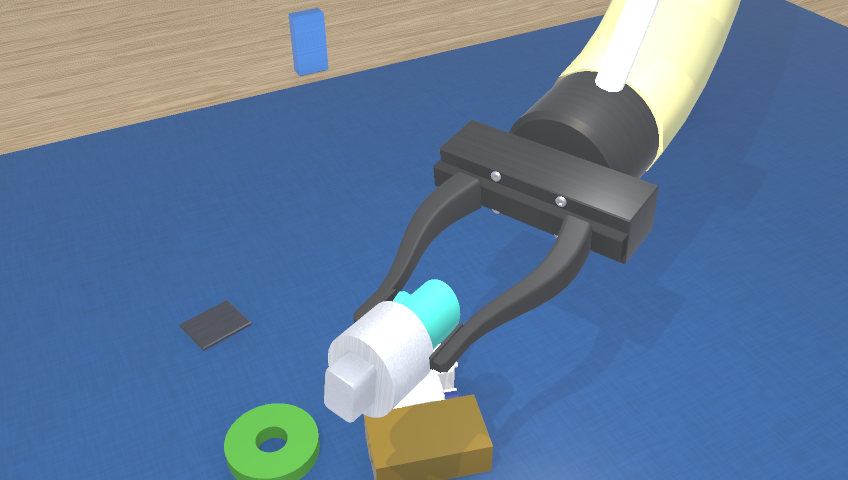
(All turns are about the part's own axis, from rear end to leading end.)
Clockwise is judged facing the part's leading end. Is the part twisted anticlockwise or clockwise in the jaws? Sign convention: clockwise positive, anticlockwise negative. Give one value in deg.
6
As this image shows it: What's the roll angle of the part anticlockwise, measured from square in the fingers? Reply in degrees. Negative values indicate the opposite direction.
-6
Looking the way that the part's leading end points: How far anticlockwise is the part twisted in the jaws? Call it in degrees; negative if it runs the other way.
6
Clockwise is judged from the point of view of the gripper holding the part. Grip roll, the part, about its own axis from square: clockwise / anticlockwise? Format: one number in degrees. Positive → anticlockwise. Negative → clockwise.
6
